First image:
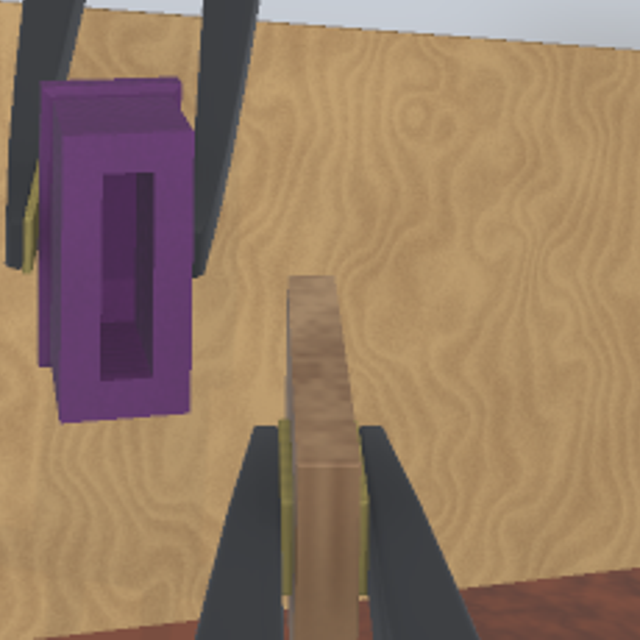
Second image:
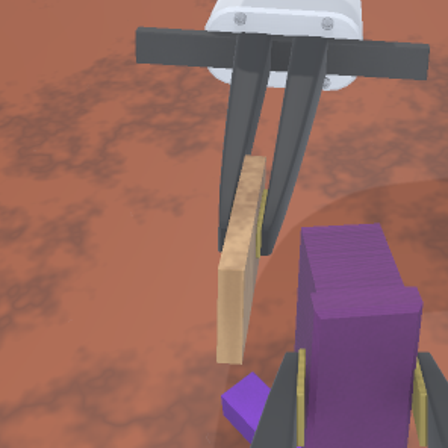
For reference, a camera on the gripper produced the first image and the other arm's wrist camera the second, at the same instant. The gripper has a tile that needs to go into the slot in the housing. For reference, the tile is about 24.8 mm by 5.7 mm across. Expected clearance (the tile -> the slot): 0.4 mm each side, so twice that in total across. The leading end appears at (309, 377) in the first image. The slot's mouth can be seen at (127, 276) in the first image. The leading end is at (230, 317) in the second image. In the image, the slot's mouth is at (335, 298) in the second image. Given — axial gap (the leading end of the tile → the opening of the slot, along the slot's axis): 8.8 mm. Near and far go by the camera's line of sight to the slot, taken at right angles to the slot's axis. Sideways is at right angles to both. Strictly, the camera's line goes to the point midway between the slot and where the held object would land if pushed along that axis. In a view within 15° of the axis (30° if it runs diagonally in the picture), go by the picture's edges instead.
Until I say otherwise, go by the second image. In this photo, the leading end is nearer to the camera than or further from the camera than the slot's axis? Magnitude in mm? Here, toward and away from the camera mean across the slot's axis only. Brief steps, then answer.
The second image: leading end at (230, 317), slot at (335, 298)
The first image: leading end at (309, 377), slot at (127, 276)
Let g be the gap along the axis, d the offset away from the second image's camera, and s the offset to the right in the second image
s ≈ -22.7 mm
In the second image it looks 2.4 mm out along the axis: 0.65 g - 0.76 d - 0.07 s = 2.4
In the first image it looks 18.6 mm out along the axis: 0.34 g + 0.83 d - 0.45 s = 18.6
Solving: g = 8.8 mm, d = 6.5 mm
Answer: 6.5 mm further
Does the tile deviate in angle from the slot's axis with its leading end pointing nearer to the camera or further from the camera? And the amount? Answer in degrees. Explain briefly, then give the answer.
Leading end at (230, 317)
30 mm back along its center line: (246, 236)
If it were straight, that would be at (223, 236)
The difference has a component of 4.0 px further from the camera
At about 3.36 px/mm, that's 4.0 / 3.36 = 1.2 mm
Its tail end leans asin(1.2 / 30) = 2° that way, so its leading end points nearer to the camera
Answer: 2° nearer
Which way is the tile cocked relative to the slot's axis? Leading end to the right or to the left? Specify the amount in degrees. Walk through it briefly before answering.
Leading end at (230, 317)
30 mm back along its center line: (246, 236)
If it were straight, that would be at (223, 236)
The difference has a component of 22.8 px to the right
At about 4.01 px/mm, that's 22.8 / 4.01 = 5.7 mm
Its tail end leans asin(5.7 / 30) = 11° that way, so its leading end points to the left
Answer: 11° left
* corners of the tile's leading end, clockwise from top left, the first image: (287, 274), (334, 275), (331, 479), (284, 479)
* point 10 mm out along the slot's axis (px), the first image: (136, 304)
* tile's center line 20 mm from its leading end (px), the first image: (315, 453)
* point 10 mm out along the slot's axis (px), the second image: (327, 267)
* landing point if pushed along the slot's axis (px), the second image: (232, 347)
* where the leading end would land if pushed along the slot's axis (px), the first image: (293, 349)
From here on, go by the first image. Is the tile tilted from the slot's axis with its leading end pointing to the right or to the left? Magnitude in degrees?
10° right
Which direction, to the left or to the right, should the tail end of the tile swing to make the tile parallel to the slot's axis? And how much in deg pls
10° right
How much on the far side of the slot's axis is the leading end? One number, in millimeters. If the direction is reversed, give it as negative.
18.4
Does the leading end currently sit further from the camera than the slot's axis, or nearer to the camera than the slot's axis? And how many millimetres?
18.4 mm further
